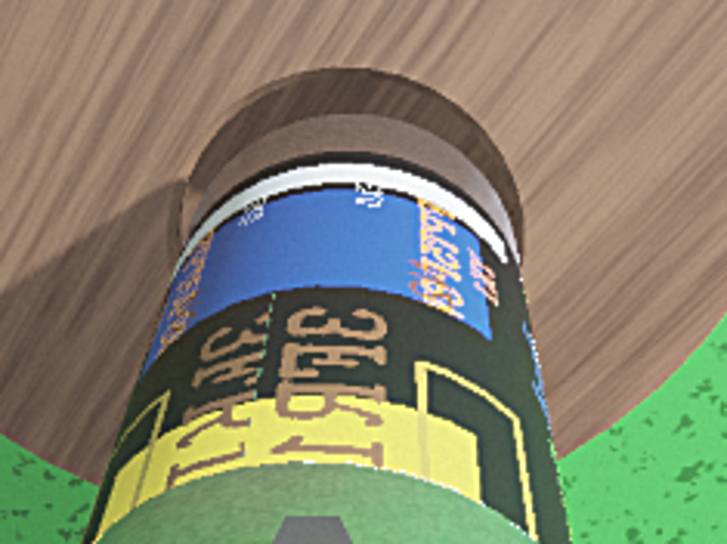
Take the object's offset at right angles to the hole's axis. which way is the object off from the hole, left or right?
right
